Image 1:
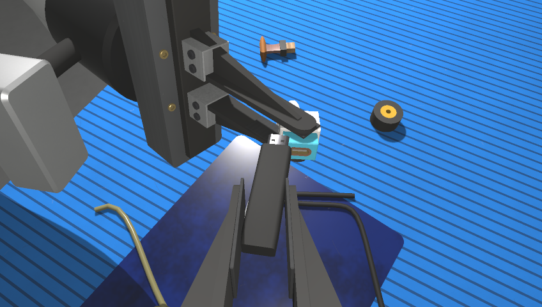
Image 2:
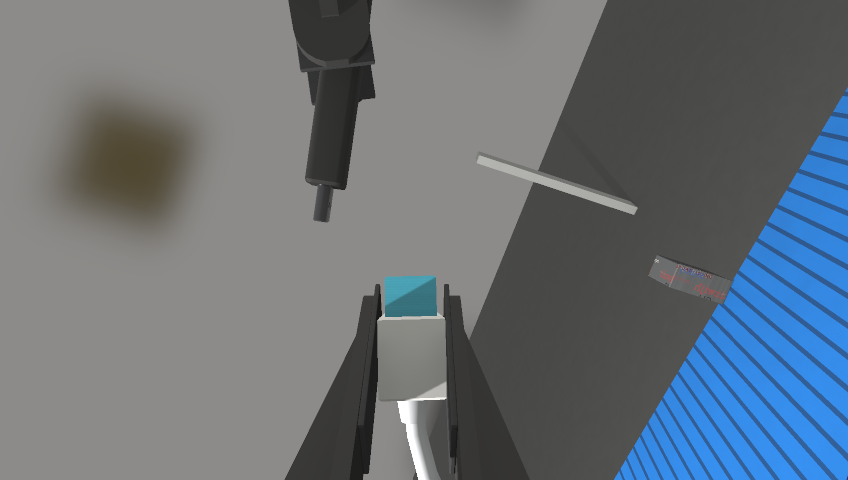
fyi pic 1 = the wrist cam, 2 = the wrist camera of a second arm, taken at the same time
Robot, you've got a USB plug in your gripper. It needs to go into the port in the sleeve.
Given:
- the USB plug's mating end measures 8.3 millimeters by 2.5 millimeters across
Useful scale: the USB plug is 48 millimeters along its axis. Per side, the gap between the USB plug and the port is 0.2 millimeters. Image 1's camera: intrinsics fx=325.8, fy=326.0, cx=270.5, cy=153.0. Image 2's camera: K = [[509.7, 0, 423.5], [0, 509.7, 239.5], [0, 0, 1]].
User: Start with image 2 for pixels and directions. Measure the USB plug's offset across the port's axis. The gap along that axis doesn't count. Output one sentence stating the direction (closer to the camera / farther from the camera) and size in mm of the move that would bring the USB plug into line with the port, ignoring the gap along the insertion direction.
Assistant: Move it 9.2 mm farther from the camera.

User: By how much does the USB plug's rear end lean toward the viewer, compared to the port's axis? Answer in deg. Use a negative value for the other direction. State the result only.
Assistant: 8

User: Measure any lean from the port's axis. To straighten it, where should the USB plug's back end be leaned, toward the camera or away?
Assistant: It should be leaned away from the camera.

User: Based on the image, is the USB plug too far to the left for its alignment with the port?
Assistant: Yes

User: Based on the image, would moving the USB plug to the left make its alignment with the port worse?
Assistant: Yes

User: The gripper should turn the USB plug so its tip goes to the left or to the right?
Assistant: So the tip goes to the right.
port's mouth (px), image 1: (299, 151)
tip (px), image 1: (279, 136)
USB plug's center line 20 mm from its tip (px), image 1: (271, 177)
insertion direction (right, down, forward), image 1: [0.03, -0.67, 0.74]
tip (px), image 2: (321, 221)
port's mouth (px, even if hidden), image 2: (410, 277)
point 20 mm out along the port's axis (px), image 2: (408, 185)
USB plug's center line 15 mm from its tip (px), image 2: (331, 145)
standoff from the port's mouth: 10.9 mm
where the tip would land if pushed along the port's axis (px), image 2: (321, 277)
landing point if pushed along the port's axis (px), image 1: (279, 120)

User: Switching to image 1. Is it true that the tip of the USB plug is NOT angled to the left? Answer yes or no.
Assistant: yes

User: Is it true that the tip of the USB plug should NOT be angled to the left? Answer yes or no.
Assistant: no
